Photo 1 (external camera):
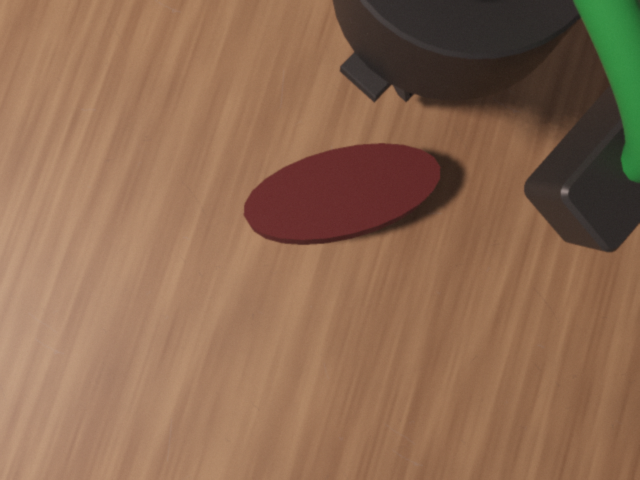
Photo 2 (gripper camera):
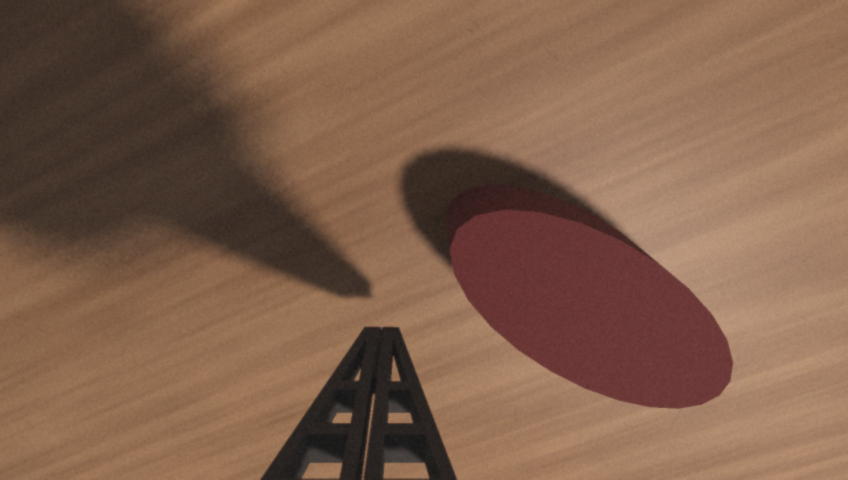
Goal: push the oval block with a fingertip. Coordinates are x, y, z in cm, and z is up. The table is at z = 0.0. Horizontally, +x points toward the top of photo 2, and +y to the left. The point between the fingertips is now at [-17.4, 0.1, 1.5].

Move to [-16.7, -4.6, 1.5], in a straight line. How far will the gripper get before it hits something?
About 2.7 cm
